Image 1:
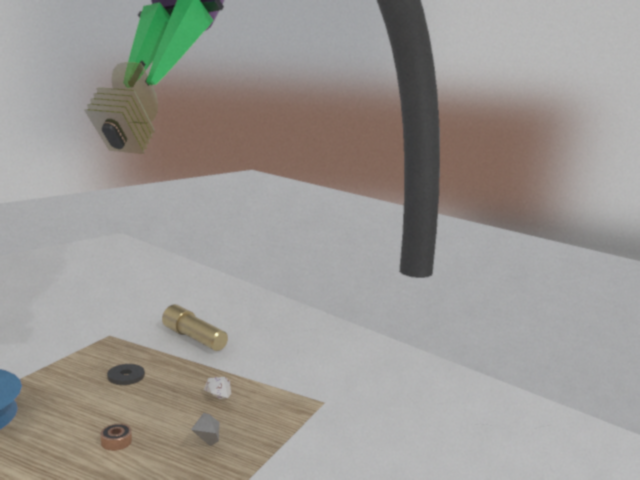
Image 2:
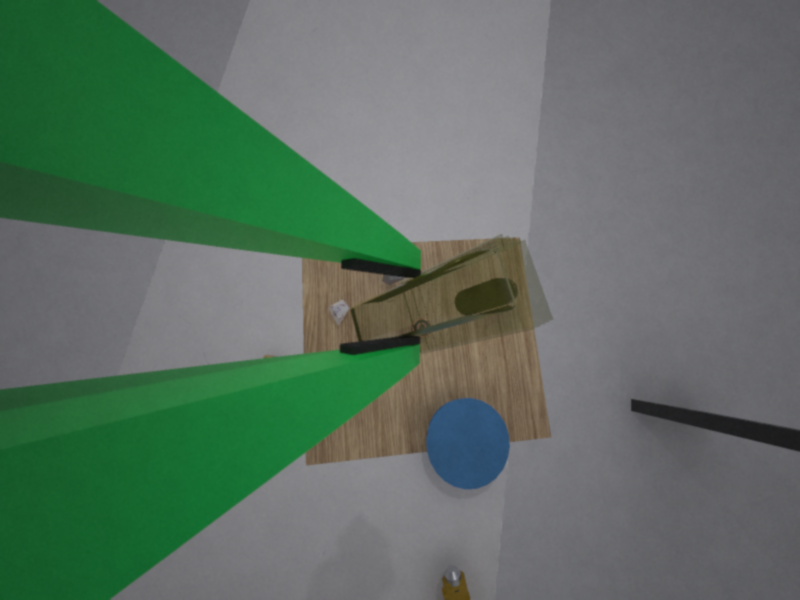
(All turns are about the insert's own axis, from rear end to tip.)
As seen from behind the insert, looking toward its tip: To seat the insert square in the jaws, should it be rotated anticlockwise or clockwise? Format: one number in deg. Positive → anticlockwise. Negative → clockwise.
-17
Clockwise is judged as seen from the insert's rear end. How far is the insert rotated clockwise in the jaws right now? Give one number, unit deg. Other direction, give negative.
-17
